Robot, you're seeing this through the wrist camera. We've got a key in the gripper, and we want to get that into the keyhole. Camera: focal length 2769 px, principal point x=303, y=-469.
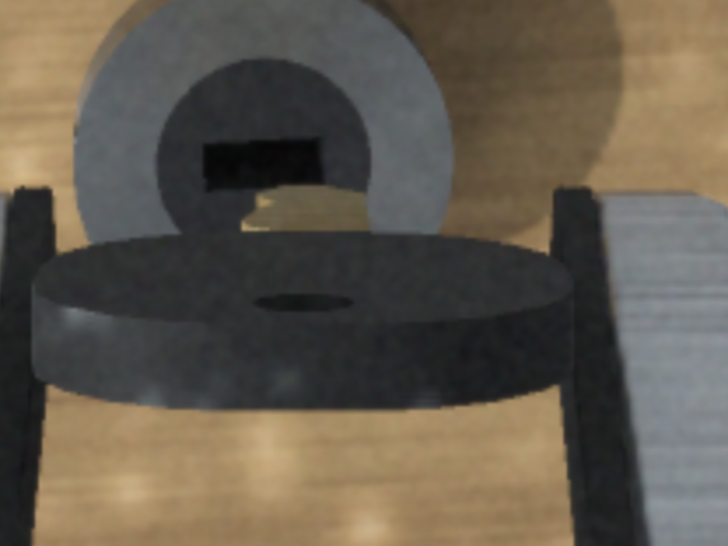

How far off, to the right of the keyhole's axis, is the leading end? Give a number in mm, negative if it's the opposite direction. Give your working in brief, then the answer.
Leading end at x=303, y=207, keyhole at x=263, y=164
Gap along the axis ≈ 13.1 mm
Pushed straight in, it lands at x=287, y=134
Its miss has a component of 29.2 px to the right
Scale that way ≈ 17.65 px/mm
Offset = 29.2 / 17.65 = 1.7 mm
Answer: +1.7

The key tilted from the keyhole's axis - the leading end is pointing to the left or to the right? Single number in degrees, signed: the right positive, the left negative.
+2

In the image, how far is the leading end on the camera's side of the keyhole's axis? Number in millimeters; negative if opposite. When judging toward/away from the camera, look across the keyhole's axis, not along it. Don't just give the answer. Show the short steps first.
Leading end at x=303, y=207, keyhole at x=263, y=164
Gap along the axis ≈ 13.1 mm
Pushed straight in, it lands at x=287, y=134
Its miss has a component of 23.8 px nearer to the camera
Scale that way ≈ 17.25 px/mm
Offset = 23.8 / 17.25 = 1.4 mm
Answer: +1.4

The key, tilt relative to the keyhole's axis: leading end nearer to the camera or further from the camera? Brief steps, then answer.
Leading end at x=303, y=207
30 mm back along its center line: x=303, y=315
If it were straight, that would be at x=351, y=434
The difference has a component of 122.4 px nearer to the camera
At about 23.57 px/mm, that's 122.4 / 23.57 = 5.2 mm
Its tail end leans asin(5.2 / 30) = 10° that way, so its leading end points further from the camera
Answer: further
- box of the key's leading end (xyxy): [285, 185, 321, 228]
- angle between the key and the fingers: 38°
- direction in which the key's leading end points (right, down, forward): [0.00, 0.09, 1.00]
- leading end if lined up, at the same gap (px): x=277, y=238
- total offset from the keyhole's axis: 2.2 mm
